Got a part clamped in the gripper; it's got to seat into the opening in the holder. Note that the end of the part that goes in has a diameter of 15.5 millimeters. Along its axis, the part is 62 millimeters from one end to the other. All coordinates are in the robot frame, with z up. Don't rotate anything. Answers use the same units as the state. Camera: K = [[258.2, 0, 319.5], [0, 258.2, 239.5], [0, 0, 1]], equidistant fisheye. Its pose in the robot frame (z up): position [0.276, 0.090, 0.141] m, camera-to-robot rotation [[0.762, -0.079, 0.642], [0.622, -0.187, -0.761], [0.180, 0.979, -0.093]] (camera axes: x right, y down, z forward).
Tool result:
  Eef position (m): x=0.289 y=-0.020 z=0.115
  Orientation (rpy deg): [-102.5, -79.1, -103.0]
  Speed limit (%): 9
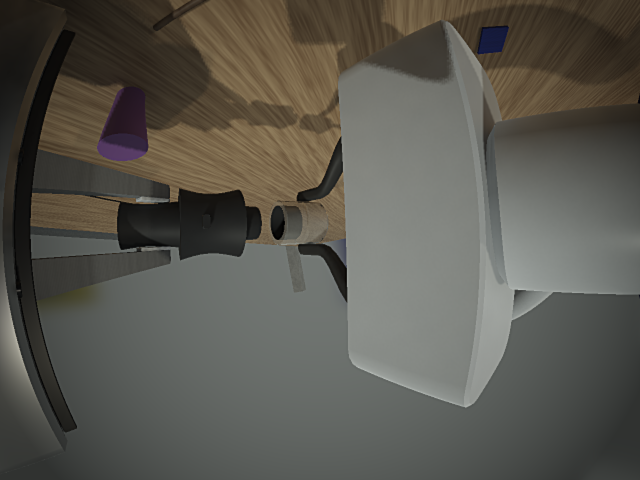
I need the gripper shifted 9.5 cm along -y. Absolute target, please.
x=0.289 y=-0.115 z=0.115
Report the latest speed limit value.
9%
